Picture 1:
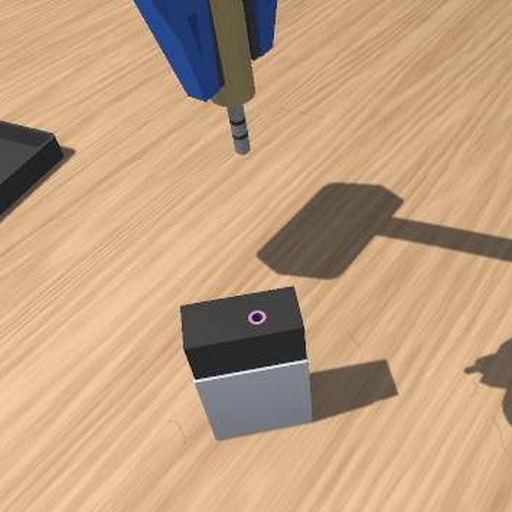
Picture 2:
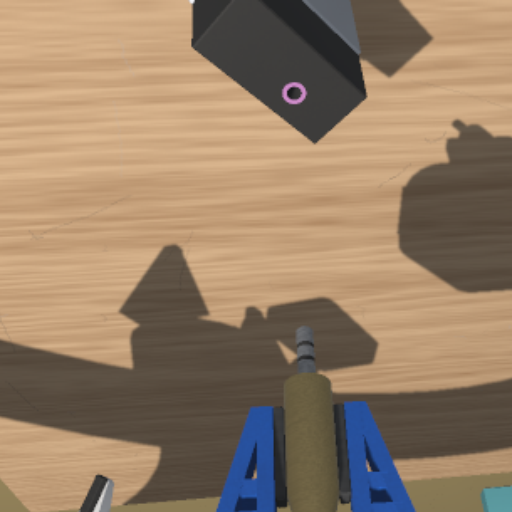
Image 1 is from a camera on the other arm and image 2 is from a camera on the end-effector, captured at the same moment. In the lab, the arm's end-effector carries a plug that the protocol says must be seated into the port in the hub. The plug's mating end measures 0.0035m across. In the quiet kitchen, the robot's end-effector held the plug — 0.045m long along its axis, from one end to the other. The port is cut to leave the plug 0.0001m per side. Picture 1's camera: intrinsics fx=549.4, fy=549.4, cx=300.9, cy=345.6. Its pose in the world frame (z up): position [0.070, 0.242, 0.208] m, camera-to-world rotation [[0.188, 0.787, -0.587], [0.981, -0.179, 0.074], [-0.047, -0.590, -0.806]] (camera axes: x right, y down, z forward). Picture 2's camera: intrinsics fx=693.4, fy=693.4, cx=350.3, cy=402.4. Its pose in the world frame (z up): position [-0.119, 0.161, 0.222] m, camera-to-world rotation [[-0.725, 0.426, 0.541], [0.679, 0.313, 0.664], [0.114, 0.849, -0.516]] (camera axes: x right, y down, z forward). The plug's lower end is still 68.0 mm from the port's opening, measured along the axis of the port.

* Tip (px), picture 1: (243, 151)
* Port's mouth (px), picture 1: (257, 317)
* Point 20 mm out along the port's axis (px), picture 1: (249, 276)
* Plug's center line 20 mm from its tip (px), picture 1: (227, 64)
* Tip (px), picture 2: (304, 329)
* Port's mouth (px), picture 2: (294, 93)
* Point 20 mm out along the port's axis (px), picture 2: (300, 145)
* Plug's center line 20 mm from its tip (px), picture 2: (308, 411)
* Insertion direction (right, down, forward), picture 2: [-0.11, -0.85, 0.52]
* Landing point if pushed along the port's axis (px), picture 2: (283, 121)
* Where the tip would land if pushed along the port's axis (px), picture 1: (270, 333)
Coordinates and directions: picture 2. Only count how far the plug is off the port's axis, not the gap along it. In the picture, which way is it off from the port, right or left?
left
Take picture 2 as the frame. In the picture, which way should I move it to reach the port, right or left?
right
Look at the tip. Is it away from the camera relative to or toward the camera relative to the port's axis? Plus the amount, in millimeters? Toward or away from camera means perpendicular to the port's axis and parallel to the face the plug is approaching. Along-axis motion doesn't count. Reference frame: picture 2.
7.7 mm away
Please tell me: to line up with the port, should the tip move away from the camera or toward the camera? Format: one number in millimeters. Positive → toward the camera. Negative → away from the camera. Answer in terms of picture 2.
7.7
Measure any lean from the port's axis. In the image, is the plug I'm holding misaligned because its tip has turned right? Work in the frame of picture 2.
Yes
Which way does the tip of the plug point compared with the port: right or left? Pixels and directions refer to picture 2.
Right
